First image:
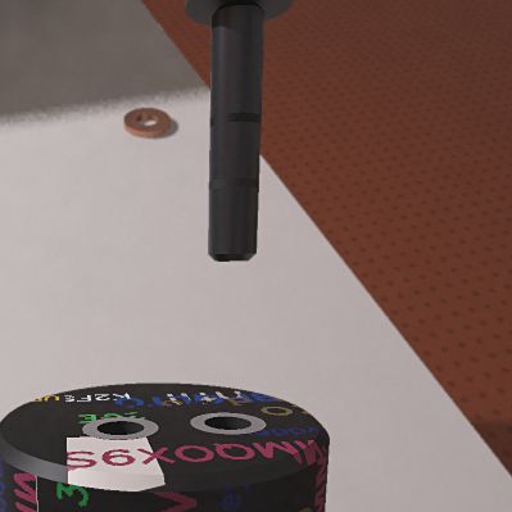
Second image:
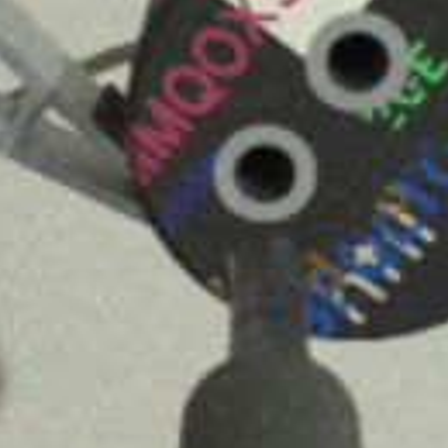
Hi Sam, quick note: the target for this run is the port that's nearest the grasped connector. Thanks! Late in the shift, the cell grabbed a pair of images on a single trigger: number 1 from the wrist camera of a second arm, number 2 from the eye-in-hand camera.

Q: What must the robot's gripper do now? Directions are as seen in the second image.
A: It's lined up and straight, so guide it straight in.

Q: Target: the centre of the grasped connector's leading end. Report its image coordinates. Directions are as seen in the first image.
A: (231, 261)

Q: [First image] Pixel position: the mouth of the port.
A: (227, 423)

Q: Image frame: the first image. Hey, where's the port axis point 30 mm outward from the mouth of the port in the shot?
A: (233, 200)

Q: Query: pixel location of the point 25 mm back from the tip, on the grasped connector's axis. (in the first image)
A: (237, 52)

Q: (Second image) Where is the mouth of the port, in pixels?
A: (265, 173)

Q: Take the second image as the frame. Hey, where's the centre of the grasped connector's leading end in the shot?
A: (266, 260)

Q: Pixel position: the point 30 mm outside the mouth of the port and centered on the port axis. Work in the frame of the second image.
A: (267, 297)

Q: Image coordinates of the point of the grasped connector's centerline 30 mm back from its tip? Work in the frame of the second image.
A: (270, 431)

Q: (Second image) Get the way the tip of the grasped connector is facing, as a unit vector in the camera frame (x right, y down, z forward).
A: [0.03, -0.26, 0.96]

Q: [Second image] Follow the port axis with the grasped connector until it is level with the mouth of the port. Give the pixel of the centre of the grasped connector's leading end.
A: (265, 173)

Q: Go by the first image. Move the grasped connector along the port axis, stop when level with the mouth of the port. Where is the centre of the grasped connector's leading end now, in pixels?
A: (227, 423)
